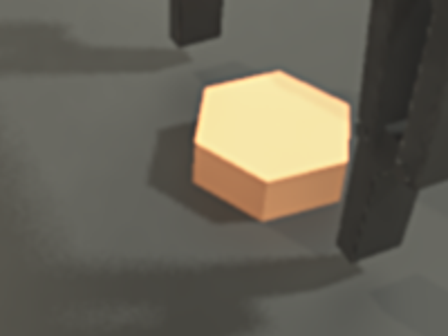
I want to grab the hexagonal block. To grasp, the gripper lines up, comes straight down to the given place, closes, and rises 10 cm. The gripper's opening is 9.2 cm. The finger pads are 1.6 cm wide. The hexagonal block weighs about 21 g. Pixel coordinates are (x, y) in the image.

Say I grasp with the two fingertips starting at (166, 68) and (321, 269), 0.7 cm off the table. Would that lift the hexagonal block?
Yes.
